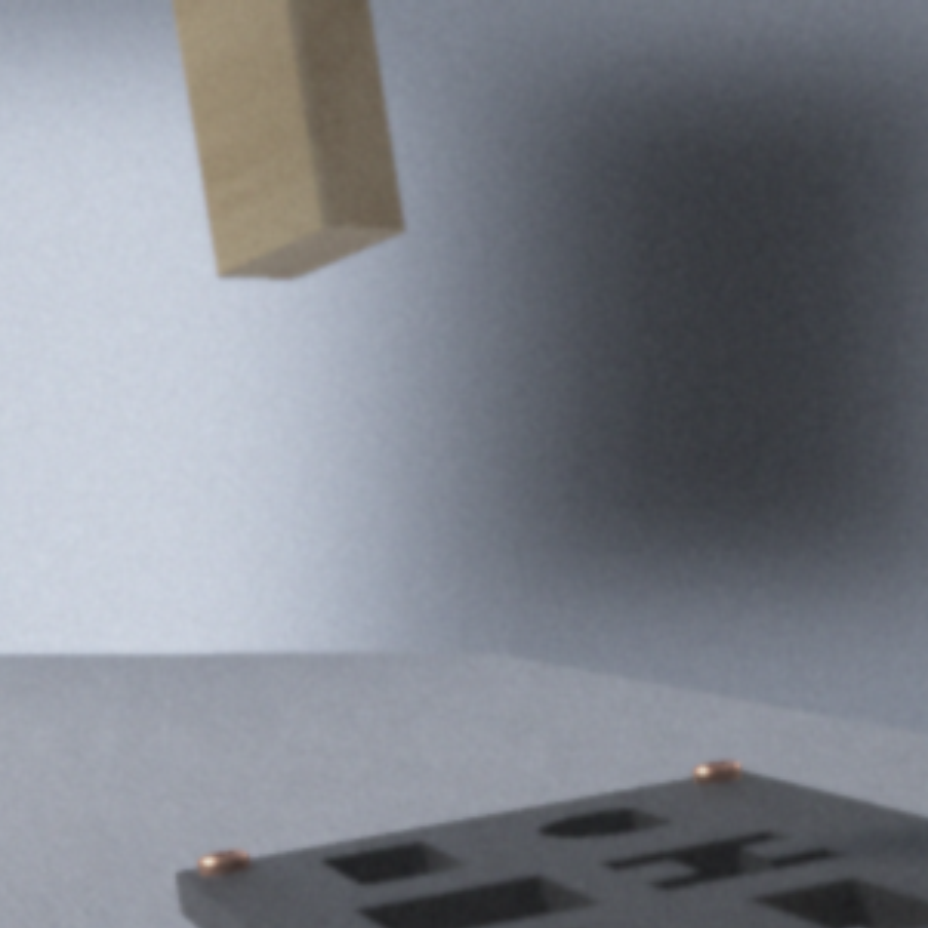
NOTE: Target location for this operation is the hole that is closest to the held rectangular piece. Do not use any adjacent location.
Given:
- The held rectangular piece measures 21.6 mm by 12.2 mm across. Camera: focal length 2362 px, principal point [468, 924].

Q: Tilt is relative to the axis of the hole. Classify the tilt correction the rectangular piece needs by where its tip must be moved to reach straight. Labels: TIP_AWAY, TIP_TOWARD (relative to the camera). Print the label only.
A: TIP_AWAY
